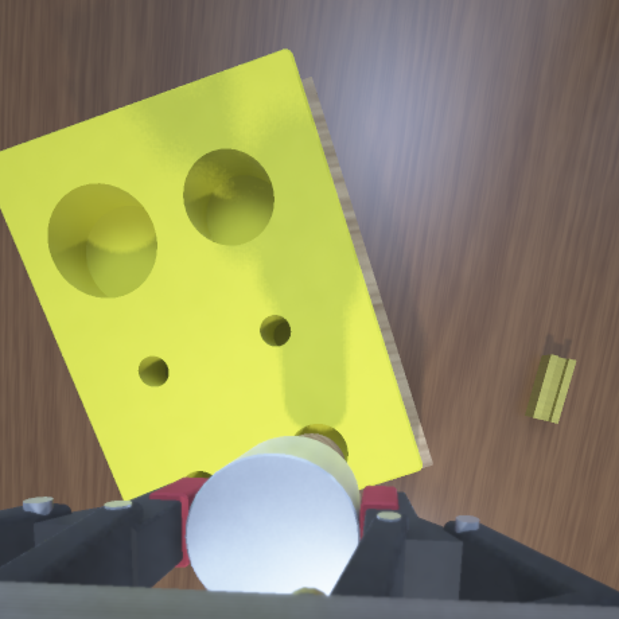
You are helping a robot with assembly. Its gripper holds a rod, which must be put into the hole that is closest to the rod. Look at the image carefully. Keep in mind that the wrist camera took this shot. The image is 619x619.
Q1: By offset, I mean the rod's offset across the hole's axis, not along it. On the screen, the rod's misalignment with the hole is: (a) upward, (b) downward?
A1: (b) downward
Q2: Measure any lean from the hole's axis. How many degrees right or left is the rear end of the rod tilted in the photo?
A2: 3° right.
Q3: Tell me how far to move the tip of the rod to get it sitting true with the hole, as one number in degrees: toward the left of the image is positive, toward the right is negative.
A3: -3°
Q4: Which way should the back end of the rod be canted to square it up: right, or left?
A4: It should be canted left.
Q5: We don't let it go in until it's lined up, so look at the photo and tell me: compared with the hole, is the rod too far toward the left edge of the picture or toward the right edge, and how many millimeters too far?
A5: Toward the right edge, 1.1 mm
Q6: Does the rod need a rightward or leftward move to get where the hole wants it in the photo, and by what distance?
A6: Leftward, 1.1 mm
